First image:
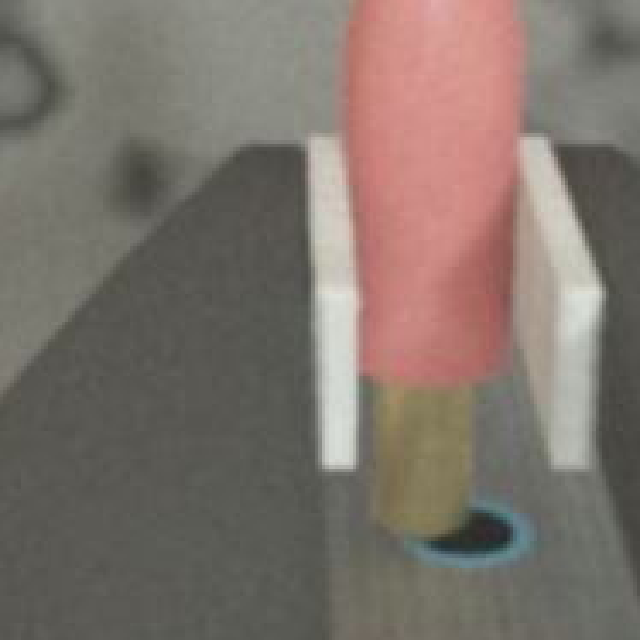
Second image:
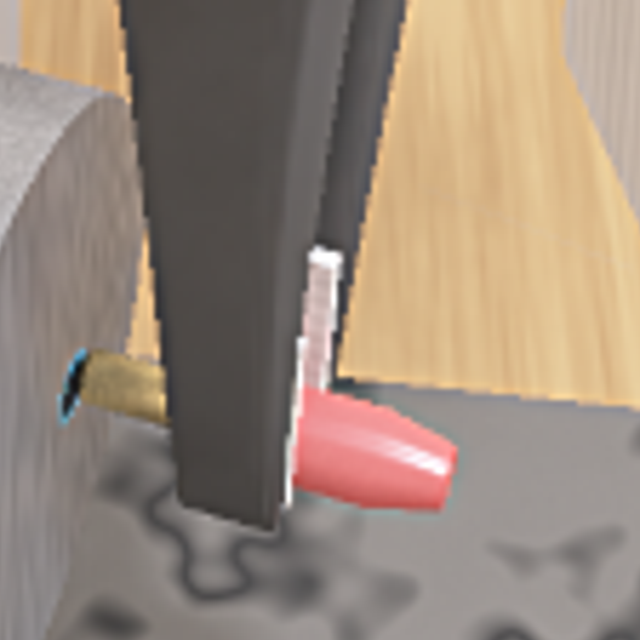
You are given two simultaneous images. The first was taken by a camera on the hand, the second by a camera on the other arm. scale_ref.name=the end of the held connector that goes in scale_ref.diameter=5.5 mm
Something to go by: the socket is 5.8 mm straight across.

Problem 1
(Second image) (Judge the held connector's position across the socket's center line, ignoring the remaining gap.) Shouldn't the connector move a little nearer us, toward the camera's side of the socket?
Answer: Yes
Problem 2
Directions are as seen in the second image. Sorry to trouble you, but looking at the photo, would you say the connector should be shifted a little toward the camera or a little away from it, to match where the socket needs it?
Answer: toward
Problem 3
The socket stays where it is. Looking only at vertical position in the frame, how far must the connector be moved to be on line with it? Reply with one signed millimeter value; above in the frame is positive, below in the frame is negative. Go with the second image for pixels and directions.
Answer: -1.5 mm
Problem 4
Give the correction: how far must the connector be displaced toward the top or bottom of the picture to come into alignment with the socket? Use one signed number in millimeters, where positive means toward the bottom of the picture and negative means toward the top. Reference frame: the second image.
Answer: +1.5 mm
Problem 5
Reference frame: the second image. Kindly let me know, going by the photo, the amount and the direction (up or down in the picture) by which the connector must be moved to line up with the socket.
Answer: Down, 1.5 mm
